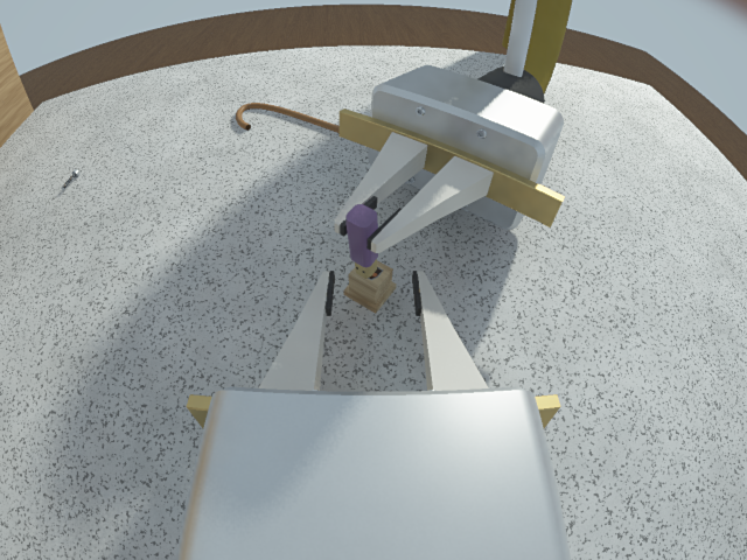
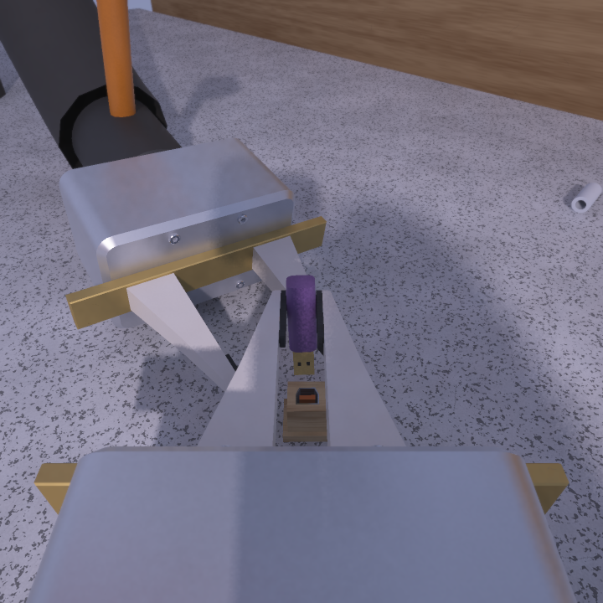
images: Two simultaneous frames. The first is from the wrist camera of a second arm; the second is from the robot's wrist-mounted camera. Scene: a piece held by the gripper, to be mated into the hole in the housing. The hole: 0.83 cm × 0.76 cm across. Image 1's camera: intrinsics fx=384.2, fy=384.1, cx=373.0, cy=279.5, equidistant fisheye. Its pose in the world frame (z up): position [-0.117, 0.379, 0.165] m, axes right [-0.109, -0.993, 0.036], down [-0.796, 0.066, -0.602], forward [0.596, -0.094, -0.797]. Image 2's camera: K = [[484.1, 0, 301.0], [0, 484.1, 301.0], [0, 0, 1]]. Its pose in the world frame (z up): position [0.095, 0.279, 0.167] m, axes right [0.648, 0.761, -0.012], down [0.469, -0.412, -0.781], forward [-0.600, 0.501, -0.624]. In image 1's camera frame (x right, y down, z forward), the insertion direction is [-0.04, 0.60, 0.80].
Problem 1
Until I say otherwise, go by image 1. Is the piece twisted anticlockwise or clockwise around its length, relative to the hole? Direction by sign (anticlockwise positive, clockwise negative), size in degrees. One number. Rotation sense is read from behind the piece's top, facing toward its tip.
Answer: -0.2
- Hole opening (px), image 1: (371, 271)
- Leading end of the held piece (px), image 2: (304, 369)
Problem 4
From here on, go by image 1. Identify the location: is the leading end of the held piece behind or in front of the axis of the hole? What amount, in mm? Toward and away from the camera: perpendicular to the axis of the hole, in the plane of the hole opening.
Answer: In front, 6.2 mm
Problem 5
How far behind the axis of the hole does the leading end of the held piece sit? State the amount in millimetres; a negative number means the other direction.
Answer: -6.2
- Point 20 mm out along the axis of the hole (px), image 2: (307, 360)
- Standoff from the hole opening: 8.3 mm
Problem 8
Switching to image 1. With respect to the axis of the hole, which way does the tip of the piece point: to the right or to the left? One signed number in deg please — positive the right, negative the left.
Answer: 3.0
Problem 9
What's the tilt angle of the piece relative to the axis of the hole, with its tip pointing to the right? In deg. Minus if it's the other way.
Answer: 3.0
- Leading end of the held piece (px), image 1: (365, 270)
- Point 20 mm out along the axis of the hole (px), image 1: (372, 244)
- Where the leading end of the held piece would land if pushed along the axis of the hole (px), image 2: (304, 383)
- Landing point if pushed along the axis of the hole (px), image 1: (365, 281)
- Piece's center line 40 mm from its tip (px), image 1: (361, 215)
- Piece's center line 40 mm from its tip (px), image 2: (300, 281)
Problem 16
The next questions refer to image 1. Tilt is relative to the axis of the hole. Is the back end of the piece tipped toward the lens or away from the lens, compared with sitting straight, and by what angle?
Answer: Toward the lens, 7.3°
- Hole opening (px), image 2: (307, 395)
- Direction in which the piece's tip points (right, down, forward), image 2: [0.04, 0.86, 0.51]
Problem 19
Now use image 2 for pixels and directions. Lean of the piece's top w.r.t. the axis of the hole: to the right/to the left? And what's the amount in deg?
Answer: Left, 1.4 degrees
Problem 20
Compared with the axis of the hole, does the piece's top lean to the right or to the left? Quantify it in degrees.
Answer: Left, 1.4 degrees
